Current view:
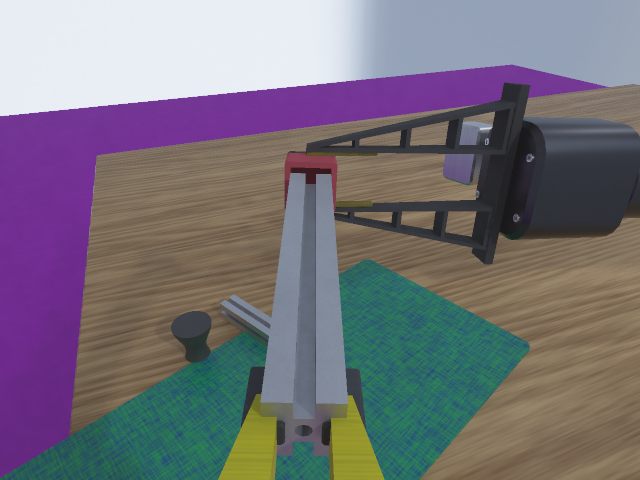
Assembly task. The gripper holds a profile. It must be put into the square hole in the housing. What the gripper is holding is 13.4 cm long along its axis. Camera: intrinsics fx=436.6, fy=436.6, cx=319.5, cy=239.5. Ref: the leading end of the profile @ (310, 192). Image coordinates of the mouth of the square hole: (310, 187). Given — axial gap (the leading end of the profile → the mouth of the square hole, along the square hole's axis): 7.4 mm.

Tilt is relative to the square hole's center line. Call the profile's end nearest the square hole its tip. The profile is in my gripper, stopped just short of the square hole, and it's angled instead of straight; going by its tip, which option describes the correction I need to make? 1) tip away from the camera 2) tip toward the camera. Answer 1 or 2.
1

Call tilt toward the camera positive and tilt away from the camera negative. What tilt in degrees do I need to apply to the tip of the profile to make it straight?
-8.0°

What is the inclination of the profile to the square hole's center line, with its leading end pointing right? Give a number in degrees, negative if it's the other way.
0.0
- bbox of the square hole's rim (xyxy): [289, 167, 331, 207]
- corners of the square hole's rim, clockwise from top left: (290, 167), (331, 168), (329, 207), (289, 206)
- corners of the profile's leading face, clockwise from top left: (290, 172), (331, 174), (329, 210), (290, 209)
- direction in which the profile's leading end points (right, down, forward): [-0.01, -0.52, 0.85]
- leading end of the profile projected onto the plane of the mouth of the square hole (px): (310, 187)
